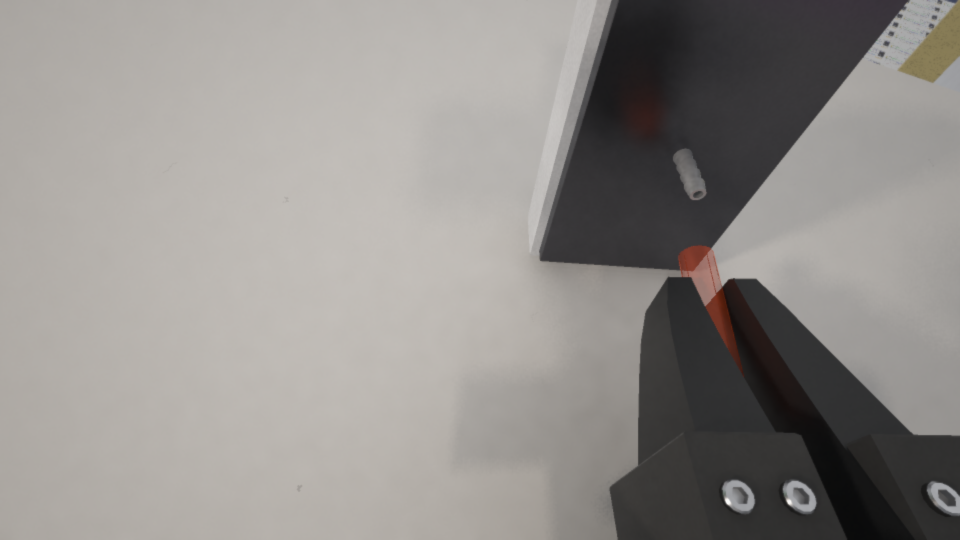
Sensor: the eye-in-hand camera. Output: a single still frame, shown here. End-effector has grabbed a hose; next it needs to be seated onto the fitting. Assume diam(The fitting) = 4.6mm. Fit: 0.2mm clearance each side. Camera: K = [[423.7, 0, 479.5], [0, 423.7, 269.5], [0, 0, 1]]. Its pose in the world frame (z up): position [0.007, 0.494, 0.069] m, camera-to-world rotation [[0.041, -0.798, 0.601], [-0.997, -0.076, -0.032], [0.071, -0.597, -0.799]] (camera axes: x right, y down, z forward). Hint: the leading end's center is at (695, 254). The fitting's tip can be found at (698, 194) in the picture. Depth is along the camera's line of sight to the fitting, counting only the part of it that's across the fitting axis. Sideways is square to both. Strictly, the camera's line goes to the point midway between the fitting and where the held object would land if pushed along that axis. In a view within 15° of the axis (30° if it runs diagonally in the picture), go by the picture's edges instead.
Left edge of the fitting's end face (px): (690, 197)
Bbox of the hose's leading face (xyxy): [678, 244, 713, 264]
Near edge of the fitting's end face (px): (696, 189)
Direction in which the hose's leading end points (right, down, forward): [0.12, -0.81, 0.57]
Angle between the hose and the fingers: 7.1°
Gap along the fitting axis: 9.3 mm
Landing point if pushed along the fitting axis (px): (685, 226)
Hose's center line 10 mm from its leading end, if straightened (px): (707, 288)
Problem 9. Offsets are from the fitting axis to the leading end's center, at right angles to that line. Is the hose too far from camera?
Yes
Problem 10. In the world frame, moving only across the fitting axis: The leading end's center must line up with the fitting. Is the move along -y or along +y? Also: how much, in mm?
+y, 2.2 mm
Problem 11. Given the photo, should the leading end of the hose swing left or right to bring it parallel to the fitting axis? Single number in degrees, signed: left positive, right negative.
5.5
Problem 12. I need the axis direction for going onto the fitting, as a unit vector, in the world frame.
[1.00, 0.01, 0.00]
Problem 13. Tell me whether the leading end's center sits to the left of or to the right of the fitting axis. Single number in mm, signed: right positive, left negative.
-5.1
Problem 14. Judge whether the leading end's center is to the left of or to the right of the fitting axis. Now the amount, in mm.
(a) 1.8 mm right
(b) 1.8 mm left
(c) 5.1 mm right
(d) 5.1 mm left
d
